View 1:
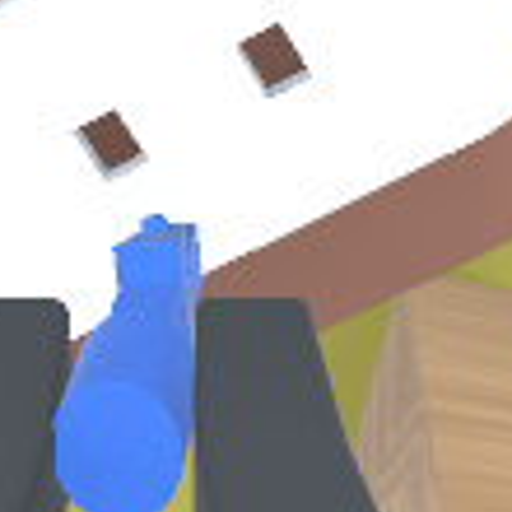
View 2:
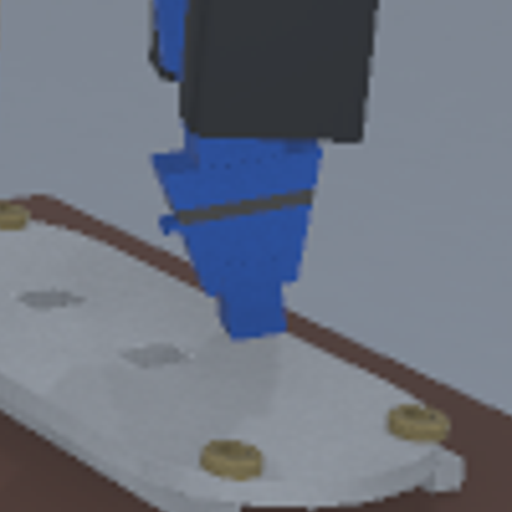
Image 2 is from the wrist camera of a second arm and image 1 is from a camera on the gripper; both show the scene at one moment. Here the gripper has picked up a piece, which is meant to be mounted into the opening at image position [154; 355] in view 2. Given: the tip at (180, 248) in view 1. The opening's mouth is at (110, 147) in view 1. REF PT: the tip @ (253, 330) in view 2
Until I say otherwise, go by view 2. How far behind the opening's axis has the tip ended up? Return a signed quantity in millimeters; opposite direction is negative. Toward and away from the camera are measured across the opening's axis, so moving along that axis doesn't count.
+7.5
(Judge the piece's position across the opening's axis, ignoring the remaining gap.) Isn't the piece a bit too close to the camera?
No
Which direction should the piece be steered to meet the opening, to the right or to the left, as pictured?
It should be steered to the left.
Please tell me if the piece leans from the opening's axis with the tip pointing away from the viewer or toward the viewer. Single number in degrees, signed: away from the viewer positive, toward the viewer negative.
+7
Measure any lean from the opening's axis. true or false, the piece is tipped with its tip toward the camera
false
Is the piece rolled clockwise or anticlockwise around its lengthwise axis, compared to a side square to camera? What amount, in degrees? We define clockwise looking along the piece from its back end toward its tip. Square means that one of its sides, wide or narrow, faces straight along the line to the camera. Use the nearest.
Unclear from this view: probably between 9° clockwise and 32° anticlockwise. A closer look or another angle would help.
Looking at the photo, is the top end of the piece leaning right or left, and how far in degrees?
Left, 9°
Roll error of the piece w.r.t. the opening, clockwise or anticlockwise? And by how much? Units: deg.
clockwise, 23°
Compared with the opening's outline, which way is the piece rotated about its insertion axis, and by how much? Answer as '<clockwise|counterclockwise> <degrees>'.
clockwise 23
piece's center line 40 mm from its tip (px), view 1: (116, 452)
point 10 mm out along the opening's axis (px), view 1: (105, 204)
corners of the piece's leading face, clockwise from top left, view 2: (223, 326), (272, 318), (283, 333), (233, 341)
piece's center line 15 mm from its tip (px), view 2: (237, 182)
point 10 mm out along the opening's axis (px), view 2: (161, 251)
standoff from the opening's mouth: 0.7 mm
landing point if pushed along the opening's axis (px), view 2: (252, 337)
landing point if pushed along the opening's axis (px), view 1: (180, 244)
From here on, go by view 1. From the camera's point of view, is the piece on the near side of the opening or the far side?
The far side.
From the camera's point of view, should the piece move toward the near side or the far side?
Toward the near side.
